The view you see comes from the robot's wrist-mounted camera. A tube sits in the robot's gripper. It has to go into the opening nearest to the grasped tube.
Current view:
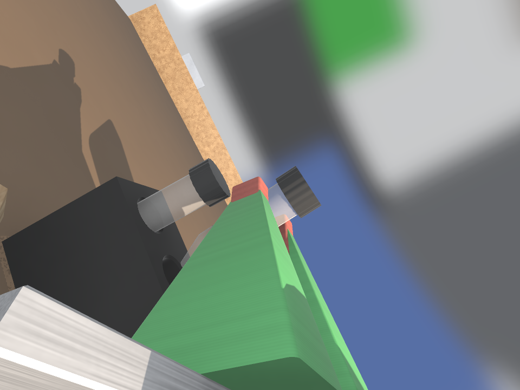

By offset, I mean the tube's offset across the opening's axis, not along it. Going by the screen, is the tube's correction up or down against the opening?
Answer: The correction is down on the screen.
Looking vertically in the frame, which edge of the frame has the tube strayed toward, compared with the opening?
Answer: The top edge
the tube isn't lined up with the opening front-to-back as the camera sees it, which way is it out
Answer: back, away from the camera
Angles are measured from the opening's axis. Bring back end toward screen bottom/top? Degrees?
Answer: Toward screen bottom, 5°
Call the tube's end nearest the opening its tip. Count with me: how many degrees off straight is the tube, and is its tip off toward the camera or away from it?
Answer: 4 degrees, away from the camera.
